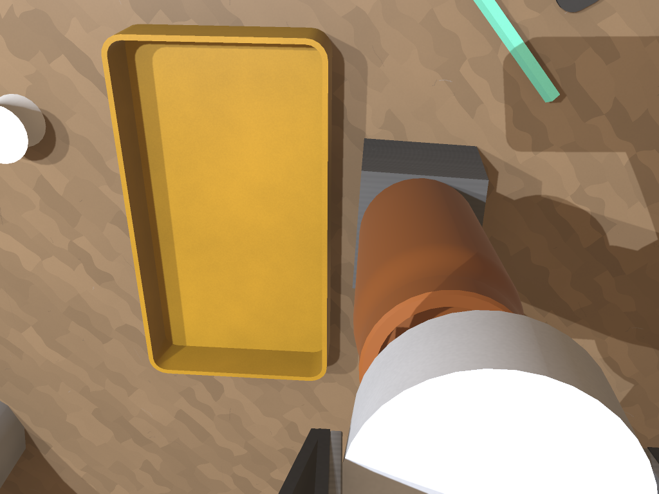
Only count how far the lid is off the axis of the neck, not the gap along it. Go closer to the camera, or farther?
Farther.

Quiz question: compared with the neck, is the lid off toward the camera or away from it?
Toward it

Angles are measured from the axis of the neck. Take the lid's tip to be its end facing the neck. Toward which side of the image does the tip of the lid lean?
Right

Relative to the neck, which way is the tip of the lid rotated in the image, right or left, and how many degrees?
Right, 4 degrees

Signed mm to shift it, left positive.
4.4 mm

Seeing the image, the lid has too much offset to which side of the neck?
The right
